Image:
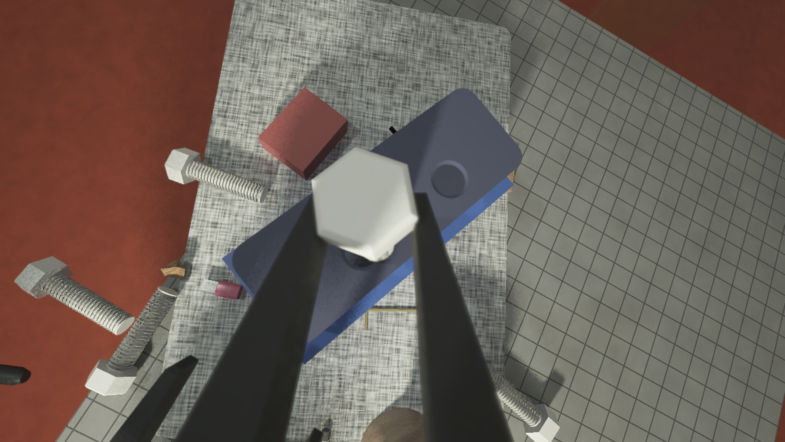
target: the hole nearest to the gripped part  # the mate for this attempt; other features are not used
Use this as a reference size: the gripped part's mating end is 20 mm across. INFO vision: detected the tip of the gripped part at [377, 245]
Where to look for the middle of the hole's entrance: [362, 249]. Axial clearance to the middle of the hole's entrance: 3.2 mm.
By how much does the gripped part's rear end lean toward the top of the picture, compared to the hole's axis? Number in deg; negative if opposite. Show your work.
Tip at [377, 245]
50 mm back along its center line: [372, 227]
If it were straight, that would be at [388, 234]
The difference has a component of 6.8 px toward the top of the picture
At about 2.24 px/mm, that's 6.8 / 2.24 = 3.0 mm
Its rear end leans asin(3.0 / 50) = 3° that way, so its tip points toward the bottom of the picture
Answer: 3
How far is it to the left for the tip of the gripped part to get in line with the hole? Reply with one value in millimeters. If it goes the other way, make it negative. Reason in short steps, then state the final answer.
Tip at [377, 245], hole at [362, 249]
Gap along the axis ≈ 3.2 mm
Pushed straight in, it lands at [376, 245]
Its miss has a component of 14.3 px to the right
Scale that way ≈ 1.67 px/mm
Offset = 14.3 / 1.67 = 8.6 mm
Answer: 8.6
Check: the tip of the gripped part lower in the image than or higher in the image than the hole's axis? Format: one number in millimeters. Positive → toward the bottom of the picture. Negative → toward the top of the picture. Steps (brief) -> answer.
Tip at [377, 245], hole at [362, 249]
Gap along the axis ≈ 3.2 mm
Pushed straight in, it lands at [376, 245]
Its miss has a component of 3.6 px toward the top of the picture
Scale that way ≈ 1.68 px/mm
Offset = 3.6 / 1.68 = 2.1 mm
Answer: -2.1
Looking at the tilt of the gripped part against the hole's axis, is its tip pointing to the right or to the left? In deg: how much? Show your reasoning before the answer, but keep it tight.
Tip at [377, 245]
50 mm back along its center line: [372, 227]
If it were straight, that would be at [388, 234]
The difference has a component of 16.8 px to the left
At about 2.25 px/mm, that's 16.8 / 2.25 = 7.5 mm
Its rear end leans asin(7.5 / 50) = 9° that way, so its tip points to the right
Answer: right, 9°
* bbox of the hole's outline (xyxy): [344, 231, 380, 267]
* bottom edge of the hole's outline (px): [361, 267]
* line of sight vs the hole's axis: 6°
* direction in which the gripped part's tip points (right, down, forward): [0.00, 0.23, 0.97]
